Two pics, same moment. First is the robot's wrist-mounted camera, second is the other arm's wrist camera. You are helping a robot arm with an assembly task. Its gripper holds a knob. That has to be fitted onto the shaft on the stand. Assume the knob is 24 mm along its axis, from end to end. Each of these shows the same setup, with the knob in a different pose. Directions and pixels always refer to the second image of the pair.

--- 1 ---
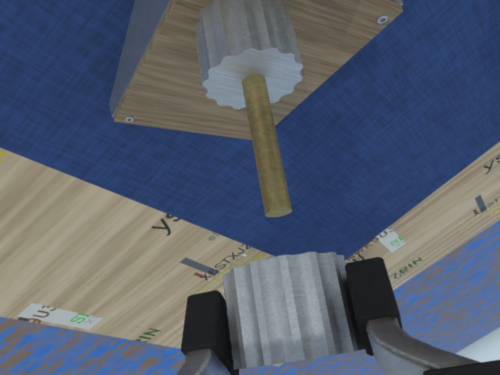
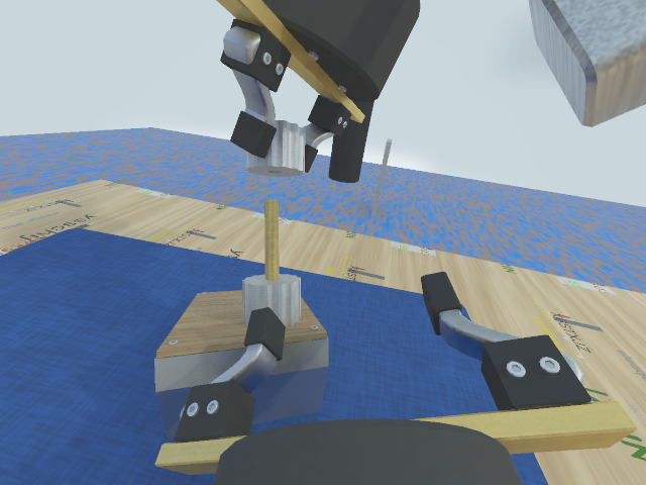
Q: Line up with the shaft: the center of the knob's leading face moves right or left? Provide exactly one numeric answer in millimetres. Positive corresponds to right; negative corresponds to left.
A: -2.3
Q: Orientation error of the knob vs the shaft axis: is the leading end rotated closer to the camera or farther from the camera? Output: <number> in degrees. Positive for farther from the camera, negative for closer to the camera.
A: 0
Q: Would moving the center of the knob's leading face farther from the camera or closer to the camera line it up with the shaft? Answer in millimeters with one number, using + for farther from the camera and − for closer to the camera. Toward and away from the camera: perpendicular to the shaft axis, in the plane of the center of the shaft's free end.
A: 0.0
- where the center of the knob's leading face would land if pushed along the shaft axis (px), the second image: [275, 200]
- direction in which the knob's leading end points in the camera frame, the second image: [-0.02, 1.00, 0.05]

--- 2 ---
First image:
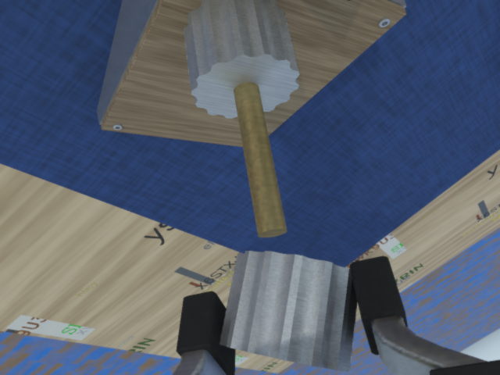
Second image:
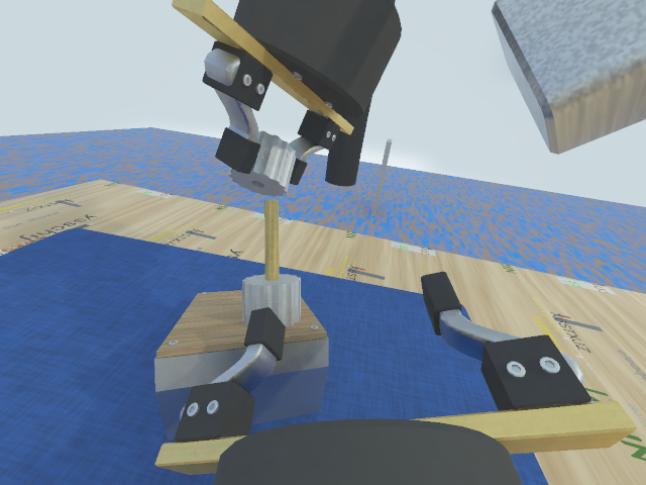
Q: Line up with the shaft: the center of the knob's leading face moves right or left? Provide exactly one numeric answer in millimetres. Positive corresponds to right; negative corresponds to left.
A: 7.5
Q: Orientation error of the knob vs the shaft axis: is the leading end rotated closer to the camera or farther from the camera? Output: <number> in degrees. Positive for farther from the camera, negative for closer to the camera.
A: -13
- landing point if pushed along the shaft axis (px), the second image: [258, 200]
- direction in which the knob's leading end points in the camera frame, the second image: [-0.22, 0.95, -0.22]

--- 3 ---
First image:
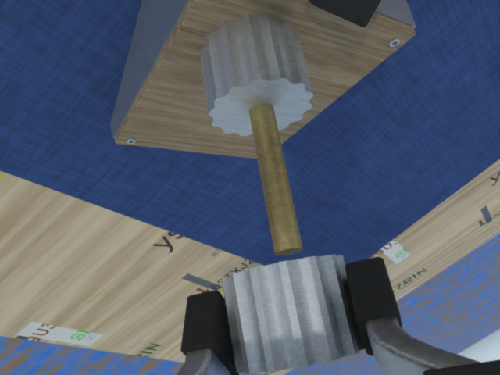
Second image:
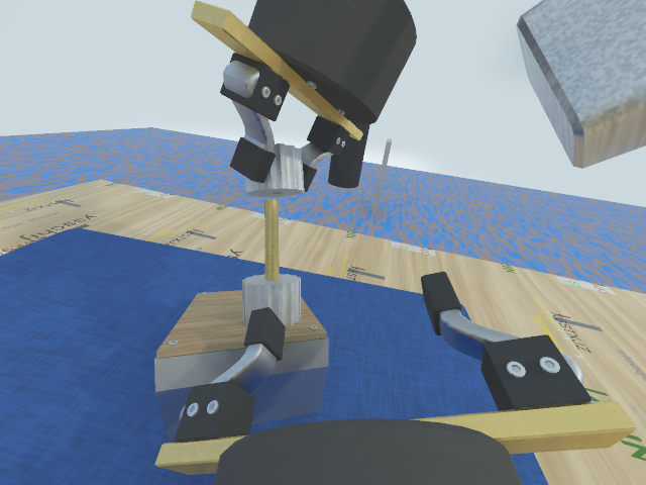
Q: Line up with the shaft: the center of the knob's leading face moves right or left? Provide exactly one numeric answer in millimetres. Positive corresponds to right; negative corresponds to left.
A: -2.4
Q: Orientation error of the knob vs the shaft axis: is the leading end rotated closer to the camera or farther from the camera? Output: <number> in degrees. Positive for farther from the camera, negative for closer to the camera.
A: -2
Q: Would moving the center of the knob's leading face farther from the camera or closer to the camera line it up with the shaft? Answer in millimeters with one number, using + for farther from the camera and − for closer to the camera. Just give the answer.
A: -1.4
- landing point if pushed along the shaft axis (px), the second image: [275, 200]
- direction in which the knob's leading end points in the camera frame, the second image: [0.06, 1.00, 0.02]
